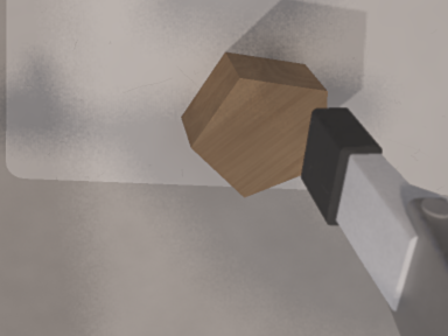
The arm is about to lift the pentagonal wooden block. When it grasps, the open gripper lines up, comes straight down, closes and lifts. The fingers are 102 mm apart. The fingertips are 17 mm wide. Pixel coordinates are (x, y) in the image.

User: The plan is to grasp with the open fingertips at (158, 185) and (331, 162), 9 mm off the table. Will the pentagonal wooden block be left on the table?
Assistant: Yes
